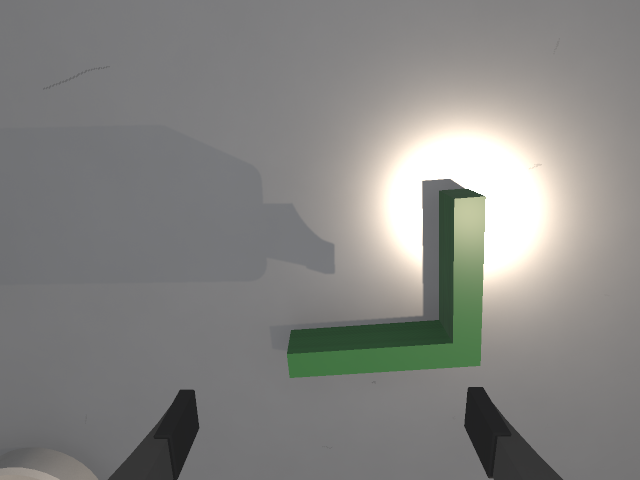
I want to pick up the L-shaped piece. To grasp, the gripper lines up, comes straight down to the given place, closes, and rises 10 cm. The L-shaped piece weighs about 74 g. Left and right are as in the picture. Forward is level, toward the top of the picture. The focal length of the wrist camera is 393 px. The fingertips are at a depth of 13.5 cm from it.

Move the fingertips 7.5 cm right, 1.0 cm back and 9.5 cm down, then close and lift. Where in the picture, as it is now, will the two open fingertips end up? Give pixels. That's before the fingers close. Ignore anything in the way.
(378, 312) and (538, 310)

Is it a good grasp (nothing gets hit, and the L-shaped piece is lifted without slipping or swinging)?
Yes

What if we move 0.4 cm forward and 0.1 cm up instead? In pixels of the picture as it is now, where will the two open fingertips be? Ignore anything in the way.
(195, 400) and (467, 397)

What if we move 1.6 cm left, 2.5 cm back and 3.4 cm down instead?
(190, 403) and (396, 401)

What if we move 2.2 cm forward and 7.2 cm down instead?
(238, 275) and (420, 272)

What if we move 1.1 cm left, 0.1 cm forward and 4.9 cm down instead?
(206, 335) and (404, 332)

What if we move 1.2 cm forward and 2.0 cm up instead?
(172, 419) and (493, 416)

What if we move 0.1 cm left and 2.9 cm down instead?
(217, 361) and (439, 359)

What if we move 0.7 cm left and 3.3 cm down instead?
(206, 355) and (422, 353)

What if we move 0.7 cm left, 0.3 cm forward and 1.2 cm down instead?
(189, 378) and (436, 375)
